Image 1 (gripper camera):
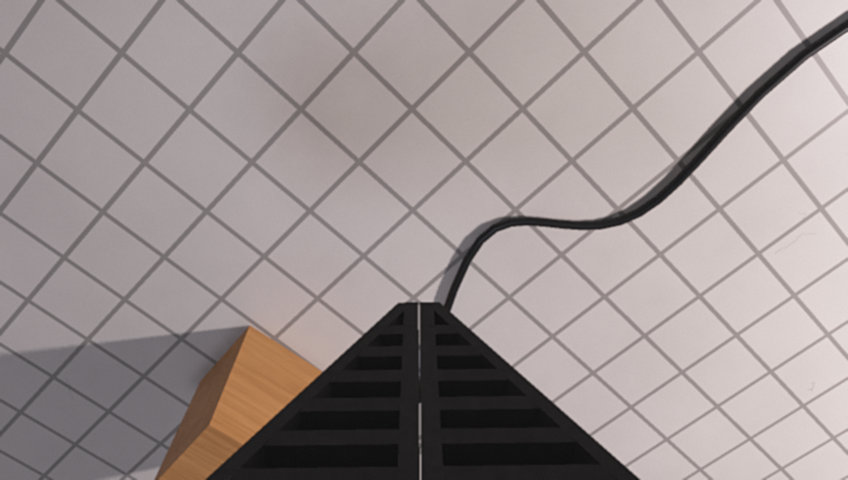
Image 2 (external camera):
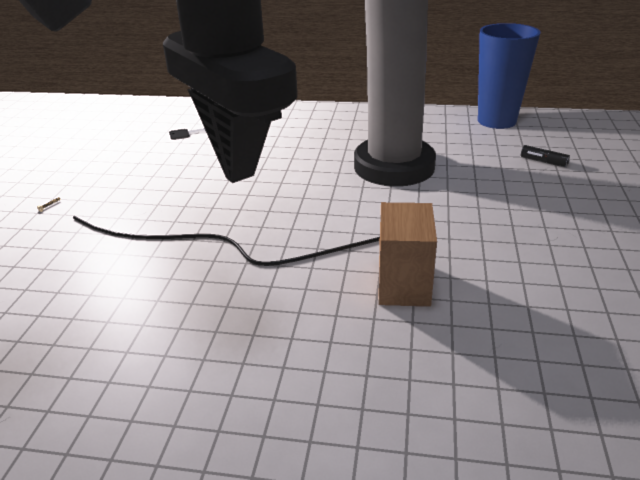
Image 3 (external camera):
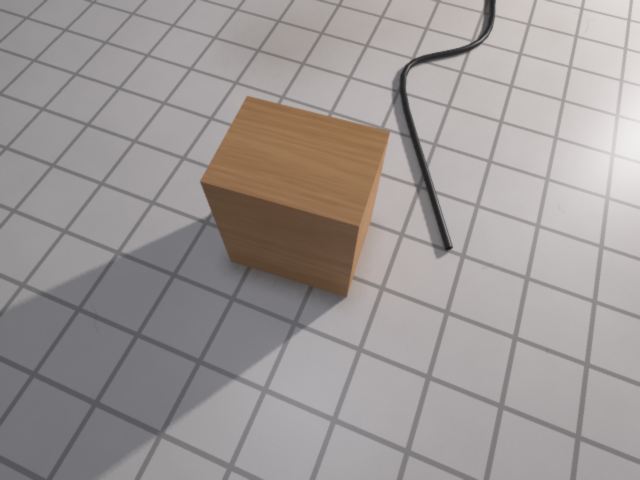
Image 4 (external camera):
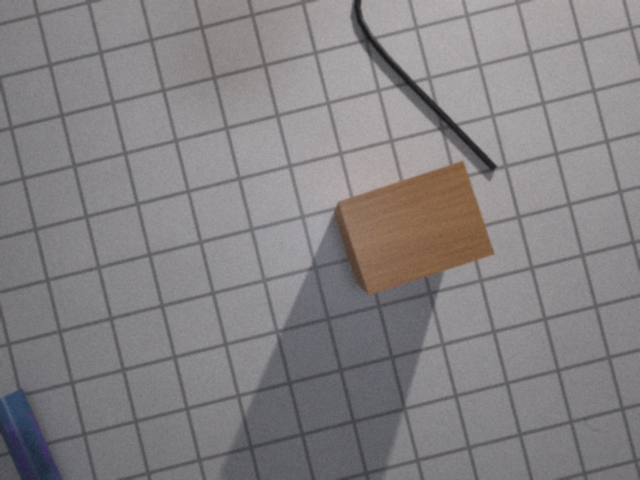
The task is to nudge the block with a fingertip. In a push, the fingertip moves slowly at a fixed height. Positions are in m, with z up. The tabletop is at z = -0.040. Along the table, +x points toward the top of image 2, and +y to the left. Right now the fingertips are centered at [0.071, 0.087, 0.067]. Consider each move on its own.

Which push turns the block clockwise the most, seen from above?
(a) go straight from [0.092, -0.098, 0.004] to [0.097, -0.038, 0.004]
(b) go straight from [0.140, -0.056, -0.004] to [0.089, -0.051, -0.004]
(b)
